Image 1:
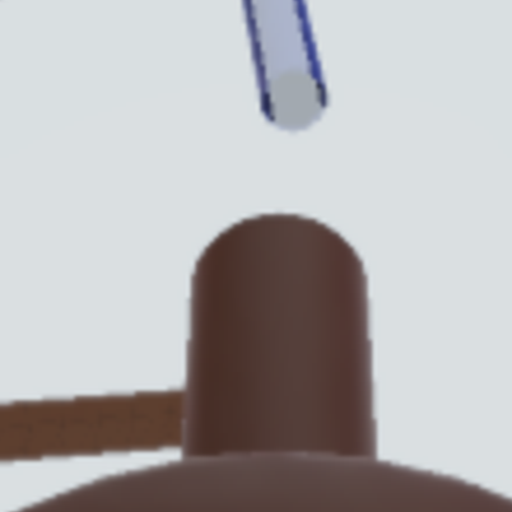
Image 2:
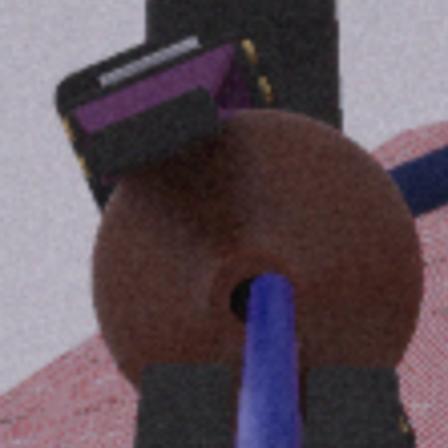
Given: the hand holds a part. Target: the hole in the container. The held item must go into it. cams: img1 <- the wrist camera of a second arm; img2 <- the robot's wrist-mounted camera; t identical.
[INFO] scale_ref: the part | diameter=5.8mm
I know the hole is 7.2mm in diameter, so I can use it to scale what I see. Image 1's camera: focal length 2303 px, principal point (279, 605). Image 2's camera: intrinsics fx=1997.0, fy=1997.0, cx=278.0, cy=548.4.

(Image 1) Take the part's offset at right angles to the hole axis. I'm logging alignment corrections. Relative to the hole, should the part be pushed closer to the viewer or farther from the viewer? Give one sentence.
It should be pushed farther from the viewer.
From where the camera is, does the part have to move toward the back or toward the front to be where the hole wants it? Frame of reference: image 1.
back
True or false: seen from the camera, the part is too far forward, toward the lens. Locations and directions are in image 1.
True
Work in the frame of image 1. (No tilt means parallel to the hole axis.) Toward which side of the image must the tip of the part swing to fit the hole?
Left
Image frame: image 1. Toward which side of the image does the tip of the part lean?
Right
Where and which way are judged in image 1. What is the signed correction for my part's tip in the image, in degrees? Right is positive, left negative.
-4.7°
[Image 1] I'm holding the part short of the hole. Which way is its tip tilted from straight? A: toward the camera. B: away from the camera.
A
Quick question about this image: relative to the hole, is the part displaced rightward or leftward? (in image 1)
It's displaced rightward.
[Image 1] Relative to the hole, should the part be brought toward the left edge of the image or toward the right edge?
It should be brought toward the left edge.
